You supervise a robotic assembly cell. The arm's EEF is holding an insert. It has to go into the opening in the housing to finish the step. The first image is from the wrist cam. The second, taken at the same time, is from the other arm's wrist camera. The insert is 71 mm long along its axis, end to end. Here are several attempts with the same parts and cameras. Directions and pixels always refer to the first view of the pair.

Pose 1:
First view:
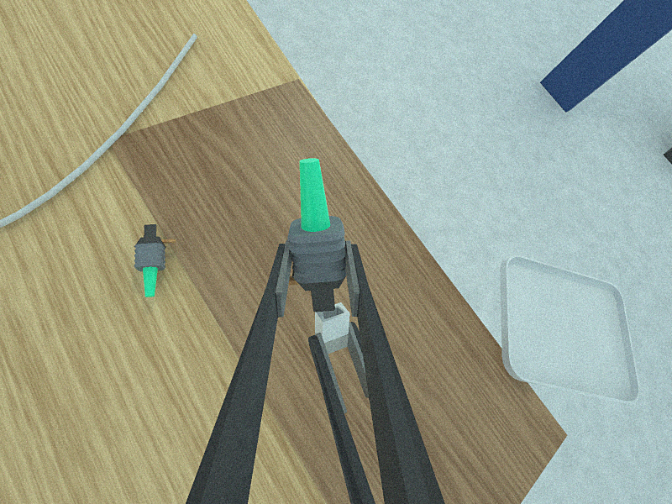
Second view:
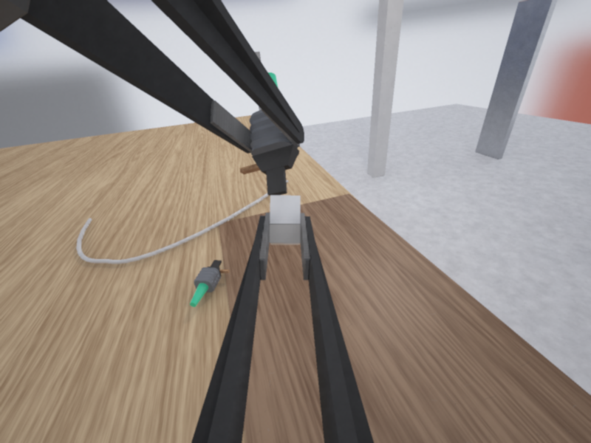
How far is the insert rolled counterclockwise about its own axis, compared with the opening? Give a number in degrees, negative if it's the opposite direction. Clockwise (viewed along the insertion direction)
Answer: -25

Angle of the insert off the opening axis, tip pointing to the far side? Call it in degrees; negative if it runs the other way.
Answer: 0

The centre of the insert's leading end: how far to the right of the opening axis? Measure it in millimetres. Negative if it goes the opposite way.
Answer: -4.1

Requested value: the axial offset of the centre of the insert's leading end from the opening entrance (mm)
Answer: 2.4

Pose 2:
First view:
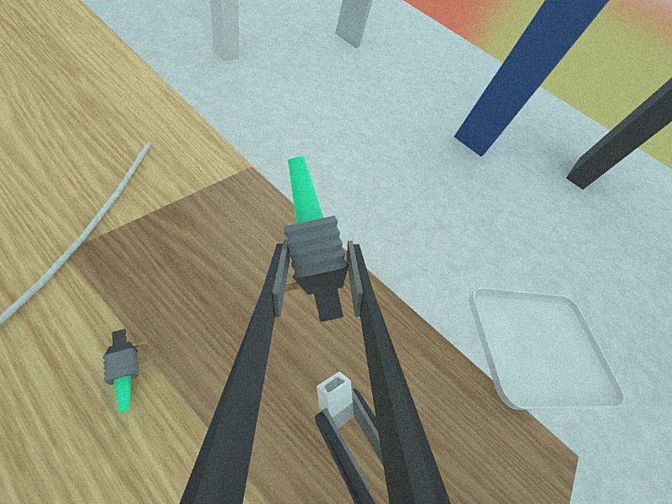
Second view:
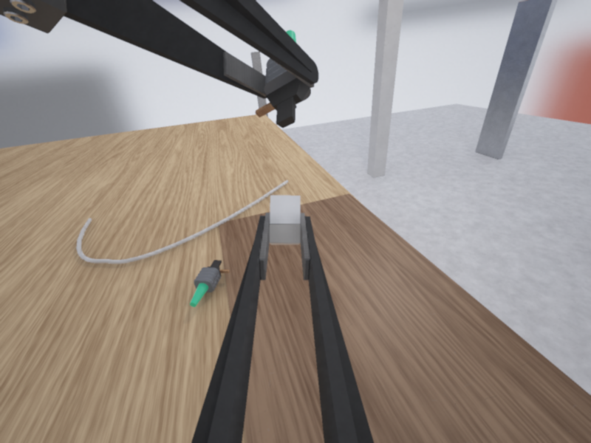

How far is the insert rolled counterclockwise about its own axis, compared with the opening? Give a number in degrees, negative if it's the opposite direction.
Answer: -36

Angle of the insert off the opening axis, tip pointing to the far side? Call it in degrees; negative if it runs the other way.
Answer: -12

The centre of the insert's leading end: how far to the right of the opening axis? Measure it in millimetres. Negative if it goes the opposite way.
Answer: 2.5

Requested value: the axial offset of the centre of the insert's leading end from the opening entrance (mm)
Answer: 39.5

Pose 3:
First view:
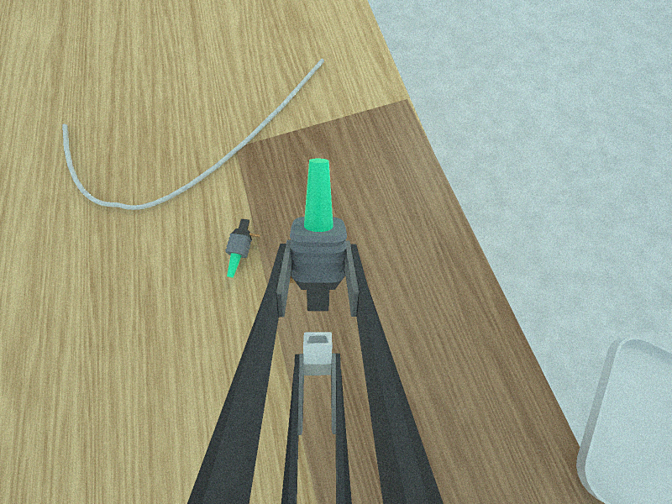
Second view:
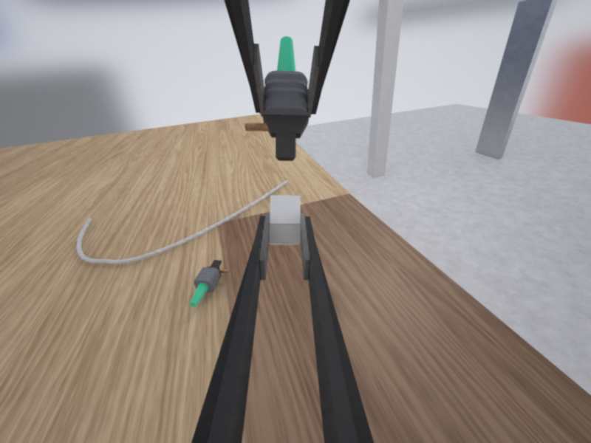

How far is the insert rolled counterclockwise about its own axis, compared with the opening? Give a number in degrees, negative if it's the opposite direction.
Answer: 0

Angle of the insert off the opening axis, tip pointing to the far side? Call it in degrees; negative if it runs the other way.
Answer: 0

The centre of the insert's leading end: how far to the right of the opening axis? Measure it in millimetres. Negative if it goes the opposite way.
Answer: 0.0

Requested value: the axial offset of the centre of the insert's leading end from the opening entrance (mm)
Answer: 21.1

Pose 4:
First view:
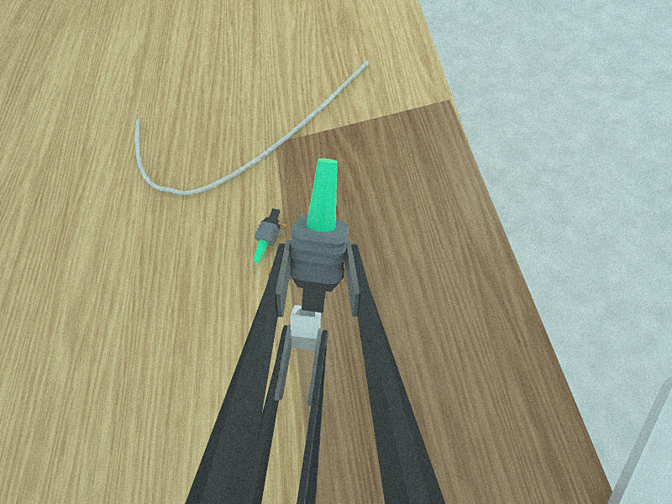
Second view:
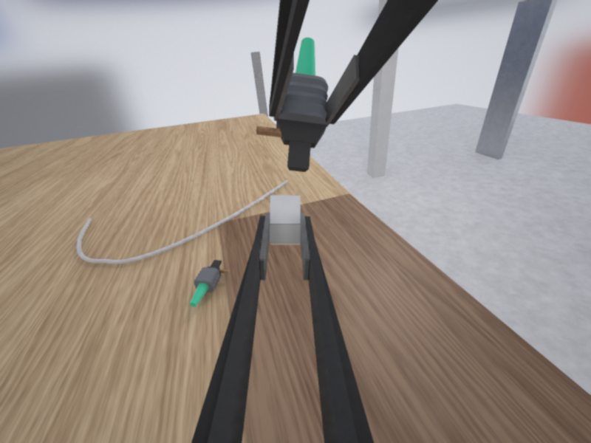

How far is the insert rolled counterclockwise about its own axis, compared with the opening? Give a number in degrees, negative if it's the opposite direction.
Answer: 3

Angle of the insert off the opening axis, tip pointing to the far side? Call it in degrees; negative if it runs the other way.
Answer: 1

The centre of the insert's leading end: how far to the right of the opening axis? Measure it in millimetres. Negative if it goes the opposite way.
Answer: 3.6

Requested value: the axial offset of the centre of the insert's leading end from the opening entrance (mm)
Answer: 11.5
